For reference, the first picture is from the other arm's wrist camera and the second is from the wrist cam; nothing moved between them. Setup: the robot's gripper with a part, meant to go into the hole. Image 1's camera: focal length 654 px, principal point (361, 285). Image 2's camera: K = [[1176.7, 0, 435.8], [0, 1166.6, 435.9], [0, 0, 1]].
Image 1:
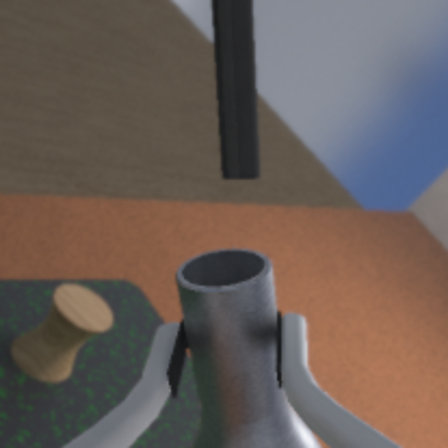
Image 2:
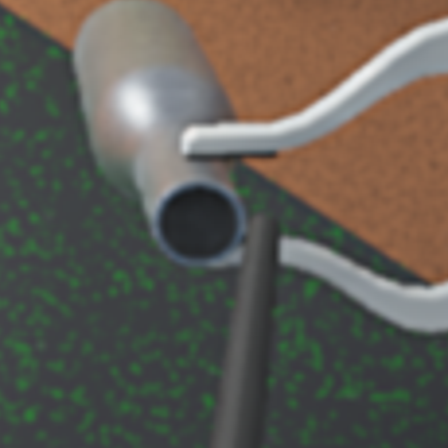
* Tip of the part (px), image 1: (241, 178)
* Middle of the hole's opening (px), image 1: (223, 267)
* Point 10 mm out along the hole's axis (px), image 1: (216, 219)
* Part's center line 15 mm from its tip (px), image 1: (236, 83)
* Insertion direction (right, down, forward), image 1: [0.04, 0.88, 0.47]
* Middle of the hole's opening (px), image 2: (199, 224)
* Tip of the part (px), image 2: (264, 231)
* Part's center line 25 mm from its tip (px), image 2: (257, 282)
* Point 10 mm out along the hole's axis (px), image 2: (206, 244)
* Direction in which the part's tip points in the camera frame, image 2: [-0.09, -0.49, 0.87]
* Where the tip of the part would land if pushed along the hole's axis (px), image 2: (245, 191)
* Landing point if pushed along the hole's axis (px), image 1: (255, 286)
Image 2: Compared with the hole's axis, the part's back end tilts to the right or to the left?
Left
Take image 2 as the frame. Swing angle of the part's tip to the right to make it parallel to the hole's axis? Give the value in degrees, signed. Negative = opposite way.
-10.9
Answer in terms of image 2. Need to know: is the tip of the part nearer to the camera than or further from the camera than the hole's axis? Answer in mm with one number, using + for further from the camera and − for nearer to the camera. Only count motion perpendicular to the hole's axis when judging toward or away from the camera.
-3
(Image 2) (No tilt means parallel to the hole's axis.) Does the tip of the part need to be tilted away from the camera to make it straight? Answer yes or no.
no
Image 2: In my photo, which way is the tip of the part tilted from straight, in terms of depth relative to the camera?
Away from the camera
